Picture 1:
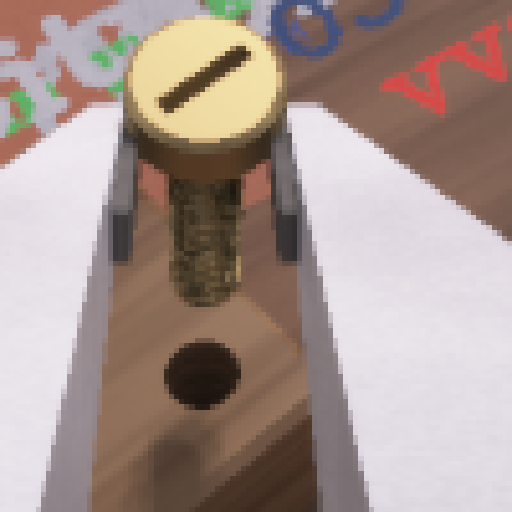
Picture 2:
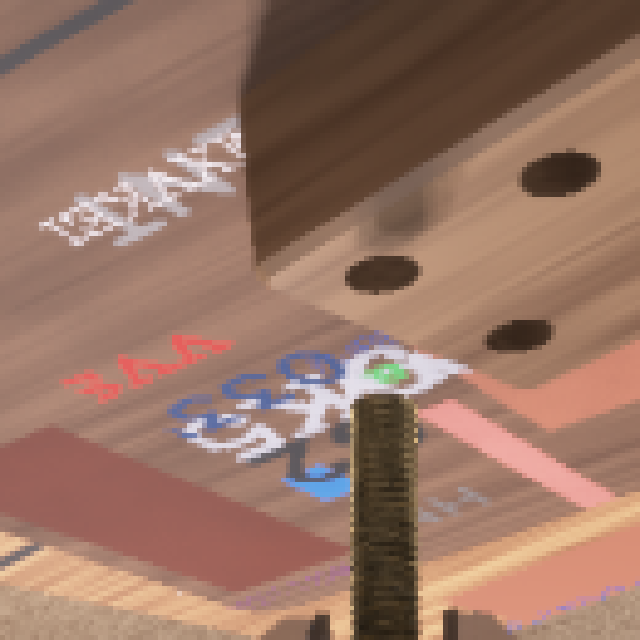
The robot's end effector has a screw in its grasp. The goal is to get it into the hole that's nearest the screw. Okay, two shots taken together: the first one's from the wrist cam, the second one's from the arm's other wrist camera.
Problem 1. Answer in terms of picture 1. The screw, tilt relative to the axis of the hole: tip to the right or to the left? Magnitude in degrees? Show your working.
Tip at [204, 278]
30 mm back along its center line: [204, 133]
If it were straight, that would be at [170, 122]
The difference has a component of 30.4 px to the right
At about 10.33 px/mm, that's 30.4 / 10.33 = 2.9 mm
Its back end leans asin(2.9 / 30) = 6° that way, so its tip points to the left
Answer: left, 6 degrees

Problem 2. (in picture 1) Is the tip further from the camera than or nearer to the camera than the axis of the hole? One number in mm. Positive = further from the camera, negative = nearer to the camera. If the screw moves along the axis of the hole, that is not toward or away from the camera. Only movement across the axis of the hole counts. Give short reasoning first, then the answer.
Picture 1: tip at [204, 278], hole at [202, 374]
Picture 2: tip at [383, 406], hole at [382, 274]
Let g be the gap along the axis, d the offset away from picture 1's camera, and s the offset to the right in picture 1
s ≈ 2.7 mm
In picture 1 it looks 10.2 mm out along the axis: 0.47 g + 0.88 d - 0.01 s = 10.2
In picture 2 it looks 14.8 mm out along the axis: 0.87 g + 0.48 d + 0.09 s = 14.8
Solving: g = 14.6 mm, d = 3.8 mm
Answer: 3.8

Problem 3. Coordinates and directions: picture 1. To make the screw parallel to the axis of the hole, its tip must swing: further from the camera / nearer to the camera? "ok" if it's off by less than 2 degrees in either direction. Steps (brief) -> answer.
If it were straight, the screw would be seen about 31° from end-on
It's seen about 28° from end-on
Its back end leans 31 - 28 = 3° nearer to the camera, so its tip points further from the camera
Answer: nearer
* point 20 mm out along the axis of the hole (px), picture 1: [181, 288]
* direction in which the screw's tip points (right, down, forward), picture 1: [0.00, 0.53, 0.85]
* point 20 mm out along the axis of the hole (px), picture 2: [404, 431]
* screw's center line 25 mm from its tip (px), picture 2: [385, 611]
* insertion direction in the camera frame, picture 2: [-0.13, -0.91, 0.40]
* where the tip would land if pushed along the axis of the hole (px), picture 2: [368, 295]
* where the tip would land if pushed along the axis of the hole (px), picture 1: [218, 340]

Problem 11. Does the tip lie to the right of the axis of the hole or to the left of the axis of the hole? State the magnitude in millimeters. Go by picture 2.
left, 1.9 mm

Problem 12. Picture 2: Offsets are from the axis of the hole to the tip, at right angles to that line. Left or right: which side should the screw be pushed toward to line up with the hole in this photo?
right
